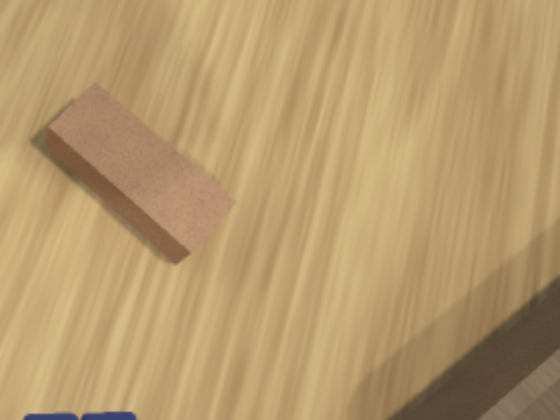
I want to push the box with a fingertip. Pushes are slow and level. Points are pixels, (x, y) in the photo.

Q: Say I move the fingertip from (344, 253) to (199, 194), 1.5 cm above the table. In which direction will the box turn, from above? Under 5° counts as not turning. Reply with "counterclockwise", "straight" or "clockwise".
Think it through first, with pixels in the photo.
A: In the photo, it goes mostly left.
The center of mass is at (135, 173). Projected to the push's height, it's at (137, 169).
The push's line passes through the center of mass.
Pushing left, through the center of mass, slides it with almost no turn.
Answer: straight
